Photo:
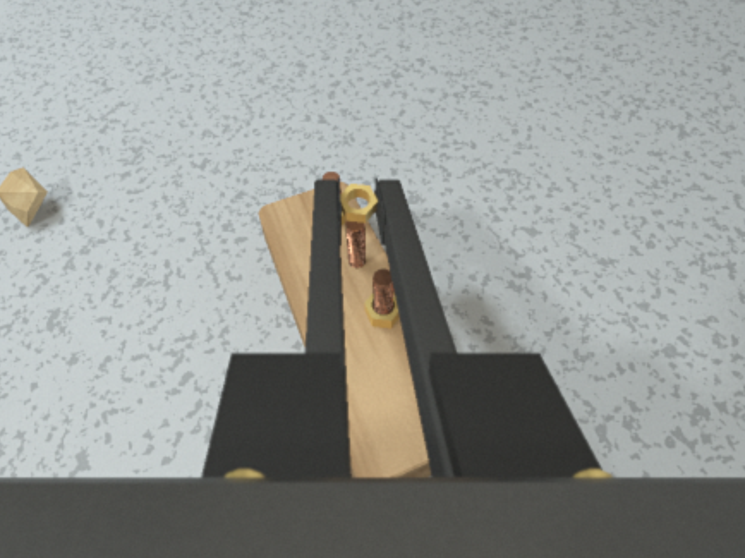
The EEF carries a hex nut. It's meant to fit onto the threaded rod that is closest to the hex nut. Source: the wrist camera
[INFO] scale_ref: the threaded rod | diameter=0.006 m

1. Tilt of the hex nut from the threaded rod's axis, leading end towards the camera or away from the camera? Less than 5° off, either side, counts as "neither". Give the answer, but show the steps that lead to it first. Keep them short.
If it were straight, the hex nut would be seen about 39° from end-on
It's seen about 30° from end-on
Its back end leans 39 - 30 = 9° towards the camera, so its leading end points away from the camera
=> away

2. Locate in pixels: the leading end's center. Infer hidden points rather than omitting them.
(358, 207)

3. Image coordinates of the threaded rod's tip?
(355, 223)

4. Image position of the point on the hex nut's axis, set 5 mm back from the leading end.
(358, 198)

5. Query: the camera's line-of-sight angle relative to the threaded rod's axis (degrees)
37°

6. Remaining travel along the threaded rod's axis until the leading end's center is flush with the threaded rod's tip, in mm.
6.7 mm

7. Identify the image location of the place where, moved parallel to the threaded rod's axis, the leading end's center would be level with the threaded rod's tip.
(358, 222)

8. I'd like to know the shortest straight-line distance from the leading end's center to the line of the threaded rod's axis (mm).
1.2 mm
